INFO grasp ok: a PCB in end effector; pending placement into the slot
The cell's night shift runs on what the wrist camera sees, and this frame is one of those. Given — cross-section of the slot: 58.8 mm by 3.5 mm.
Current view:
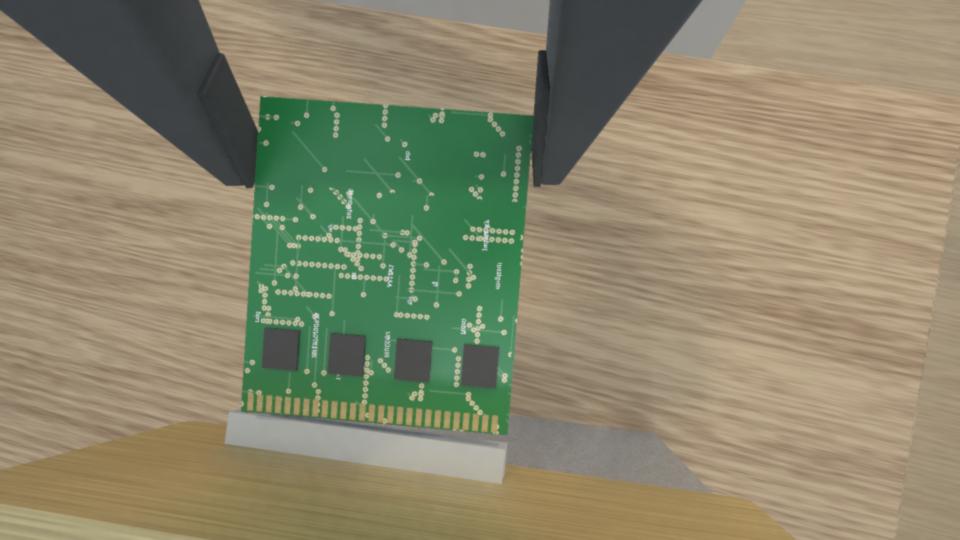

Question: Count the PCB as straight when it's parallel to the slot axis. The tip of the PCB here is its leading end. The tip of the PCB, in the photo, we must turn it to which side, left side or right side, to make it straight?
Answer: left
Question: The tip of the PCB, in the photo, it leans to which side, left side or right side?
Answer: right
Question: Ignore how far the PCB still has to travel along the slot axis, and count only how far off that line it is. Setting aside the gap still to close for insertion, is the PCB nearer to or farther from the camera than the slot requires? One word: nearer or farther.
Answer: nearer
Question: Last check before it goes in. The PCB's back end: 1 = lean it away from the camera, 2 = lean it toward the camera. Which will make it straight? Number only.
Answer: 1
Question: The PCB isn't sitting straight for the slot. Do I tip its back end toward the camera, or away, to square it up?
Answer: Away
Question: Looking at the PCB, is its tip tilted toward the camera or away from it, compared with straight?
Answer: away
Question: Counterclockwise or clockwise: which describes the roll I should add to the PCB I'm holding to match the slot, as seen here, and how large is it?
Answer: Clockwise, 5.7°.
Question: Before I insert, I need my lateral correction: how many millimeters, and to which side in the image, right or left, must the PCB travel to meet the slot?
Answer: 1 mm, left
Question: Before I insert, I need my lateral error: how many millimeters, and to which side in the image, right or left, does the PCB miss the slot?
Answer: 1 mm, right
